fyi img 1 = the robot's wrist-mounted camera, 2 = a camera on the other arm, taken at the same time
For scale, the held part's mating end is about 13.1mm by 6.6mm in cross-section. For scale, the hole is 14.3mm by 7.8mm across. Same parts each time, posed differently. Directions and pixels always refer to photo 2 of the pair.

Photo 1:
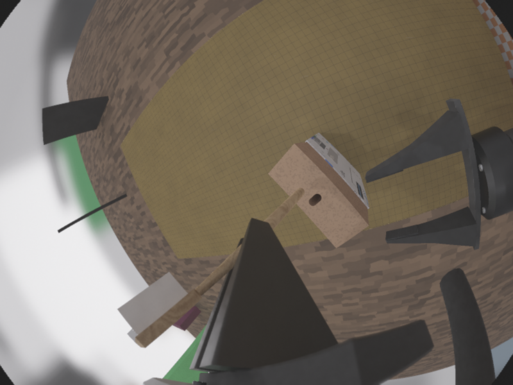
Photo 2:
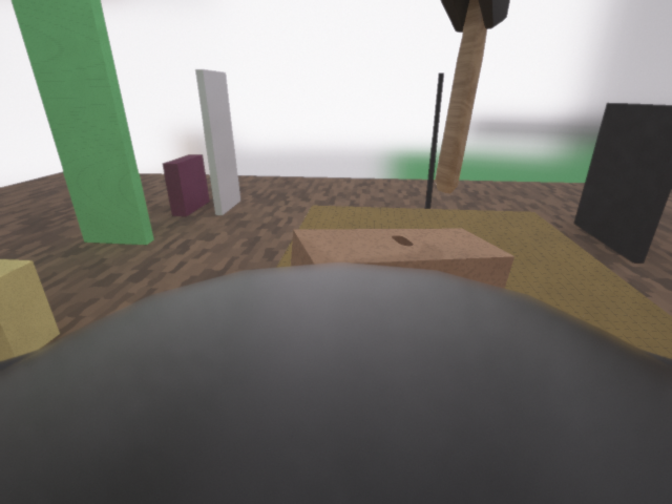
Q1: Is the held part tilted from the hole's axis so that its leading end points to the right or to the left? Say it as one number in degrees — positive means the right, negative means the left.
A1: 2

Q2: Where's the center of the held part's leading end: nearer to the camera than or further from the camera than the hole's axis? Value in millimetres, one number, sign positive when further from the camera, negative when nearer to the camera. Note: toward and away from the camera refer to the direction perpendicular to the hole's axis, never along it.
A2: 4.3

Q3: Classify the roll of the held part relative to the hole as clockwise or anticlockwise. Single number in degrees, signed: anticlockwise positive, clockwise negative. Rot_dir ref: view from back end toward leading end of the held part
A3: 1
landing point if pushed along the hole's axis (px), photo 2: (432, 243)
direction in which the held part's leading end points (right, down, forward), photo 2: [-0.08, 0.94, 0.34]

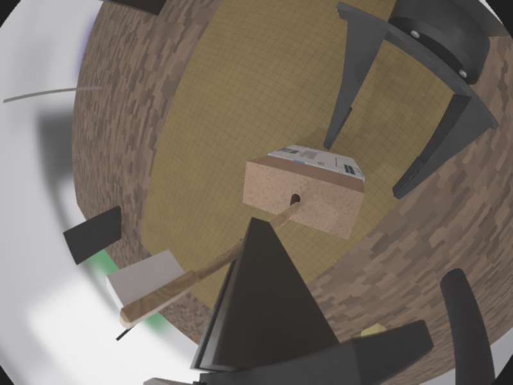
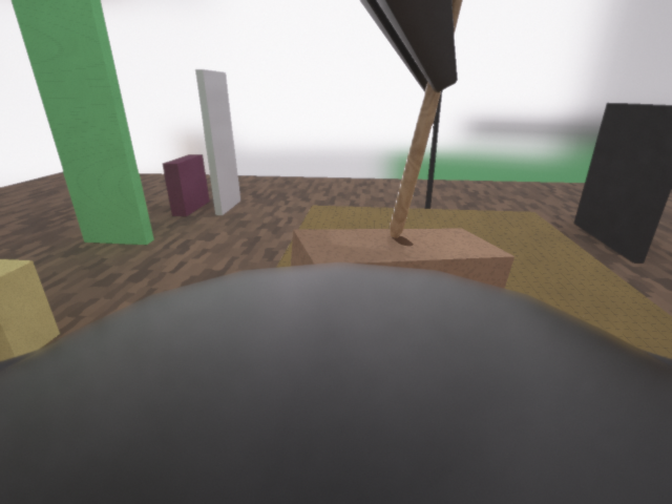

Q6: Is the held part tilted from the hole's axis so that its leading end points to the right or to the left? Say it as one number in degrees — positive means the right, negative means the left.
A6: -4

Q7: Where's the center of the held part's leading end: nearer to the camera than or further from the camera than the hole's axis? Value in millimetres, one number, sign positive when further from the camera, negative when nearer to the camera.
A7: 1.6

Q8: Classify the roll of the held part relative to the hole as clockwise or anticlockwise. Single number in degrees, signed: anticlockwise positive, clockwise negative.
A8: -29
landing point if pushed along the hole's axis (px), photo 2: (393, 238)
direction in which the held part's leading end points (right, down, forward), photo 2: [-0.16, 0.86, 0.48]
